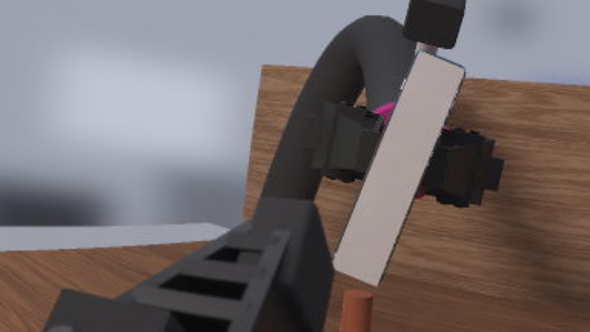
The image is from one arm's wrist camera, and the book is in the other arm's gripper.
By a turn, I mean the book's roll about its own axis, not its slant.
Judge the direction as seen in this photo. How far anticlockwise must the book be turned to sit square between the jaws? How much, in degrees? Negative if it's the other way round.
10
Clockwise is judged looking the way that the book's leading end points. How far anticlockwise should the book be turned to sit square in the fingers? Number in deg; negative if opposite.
-10
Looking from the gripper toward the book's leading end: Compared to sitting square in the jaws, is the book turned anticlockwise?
Yes
